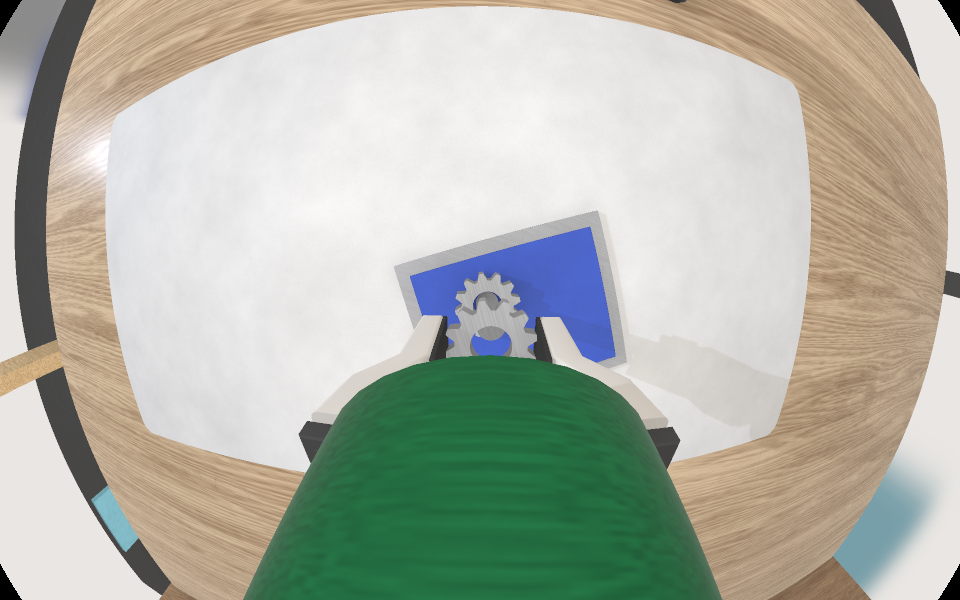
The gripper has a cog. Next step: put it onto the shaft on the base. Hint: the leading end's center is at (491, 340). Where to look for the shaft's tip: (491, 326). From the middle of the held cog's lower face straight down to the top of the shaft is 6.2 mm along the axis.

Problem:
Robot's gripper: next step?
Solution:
Tilt the cog's back end 2° to the right and 4° away from the viewer, pivoting on its leading end. Shift the cog 4 mm toward the viewer. Then push it straight on.
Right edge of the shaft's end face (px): (505, 324)
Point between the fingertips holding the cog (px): (491, 338)
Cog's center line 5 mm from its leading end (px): (491, 343)
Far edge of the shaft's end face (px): (493, 340)
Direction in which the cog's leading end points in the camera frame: [0.04, -0.14, 0.99]
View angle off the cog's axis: 15°
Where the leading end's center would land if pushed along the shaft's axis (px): (490, 335)
